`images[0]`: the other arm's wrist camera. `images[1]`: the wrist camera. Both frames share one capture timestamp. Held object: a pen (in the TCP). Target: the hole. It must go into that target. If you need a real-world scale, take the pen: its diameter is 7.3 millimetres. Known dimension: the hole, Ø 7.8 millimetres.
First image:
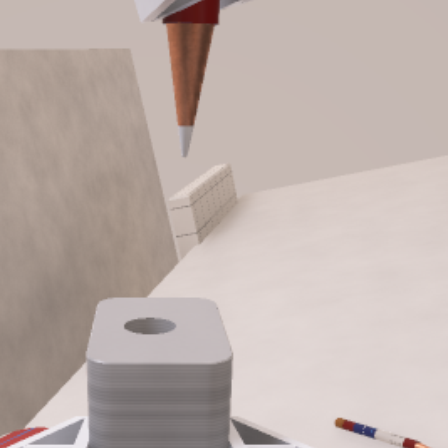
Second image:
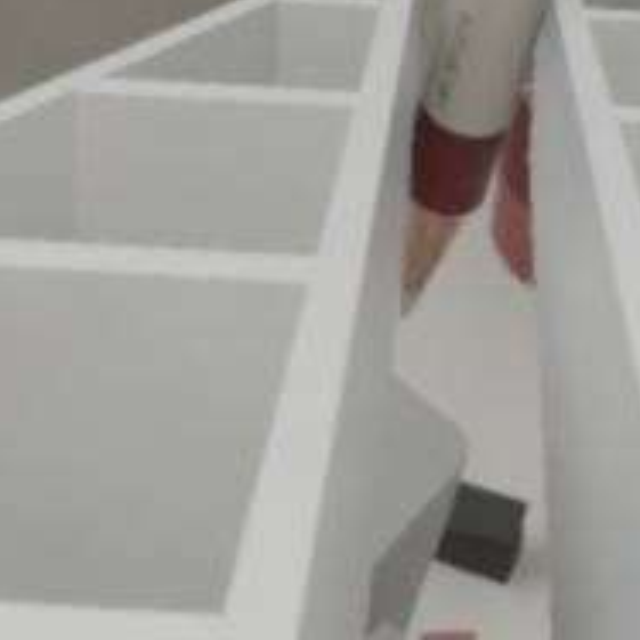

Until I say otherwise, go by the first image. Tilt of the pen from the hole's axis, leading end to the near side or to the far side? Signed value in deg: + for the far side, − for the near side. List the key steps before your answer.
If it were straight, the pen would be seen about 85° from end-on
It's seen about 83° from end-on
Its rear end leans 85 - 83 = 2° to the near side, so its leading end points to the far side
Final answer: 2

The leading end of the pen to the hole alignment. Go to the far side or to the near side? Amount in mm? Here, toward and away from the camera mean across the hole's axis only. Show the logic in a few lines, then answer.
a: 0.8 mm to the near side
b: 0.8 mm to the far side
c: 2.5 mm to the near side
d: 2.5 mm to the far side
The first image: leading end at (184, 157), hole at (150, 325)
The second image: leading end at (403, 315), hole at (300, 472)
Let g be the gap along the axis, d the offset away from the first image's camera, and s the offset to the right in the first image
s ≈ 4.7 mm
In the first image it looks 23.5 mm out along the axis: 0.95 g + 0.31 d - 0.01 s = 23.5
In the second image it looks 14.0 mm out along the axis: 0.59 g + 0.7 d - 0.4 s = 14.0
Solving: g = 24.0 mm, d = 2.5 mm
Final answer: c
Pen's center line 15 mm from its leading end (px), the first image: (189, 39)
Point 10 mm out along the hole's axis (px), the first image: (150, 259)
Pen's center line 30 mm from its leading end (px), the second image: (480, 60)
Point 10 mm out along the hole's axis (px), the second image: (318, 403)
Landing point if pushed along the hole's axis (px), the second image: (352, 489)
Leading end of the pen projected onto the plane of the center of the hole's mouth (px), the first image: (181, 321)
